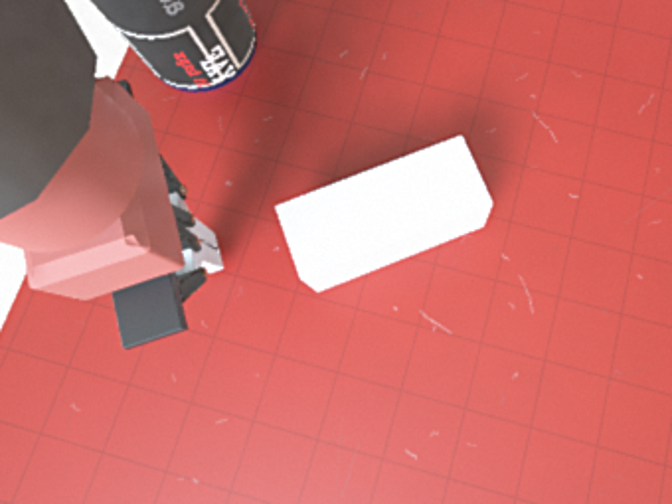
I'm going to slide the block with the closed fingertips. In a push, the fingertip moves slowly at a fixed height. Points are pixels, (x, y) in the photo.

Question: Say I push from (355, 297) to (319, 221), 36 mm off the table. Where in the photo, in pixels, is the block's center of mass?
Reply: (386, 217)

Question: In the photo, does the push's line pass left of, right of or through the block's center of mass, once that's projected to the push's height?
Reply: Left of it

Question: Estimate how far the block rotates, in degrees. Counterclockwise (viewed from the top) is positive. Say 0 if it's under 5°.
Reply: -33
